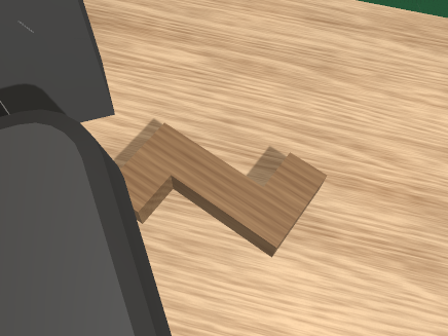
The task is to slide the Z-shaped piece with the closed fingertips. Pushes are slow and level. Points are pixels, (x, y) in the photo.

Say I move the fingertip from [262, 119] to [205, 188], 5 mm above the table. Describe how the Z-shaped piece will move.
It slides, and turns counterclockwise by about 20° (seen from above).
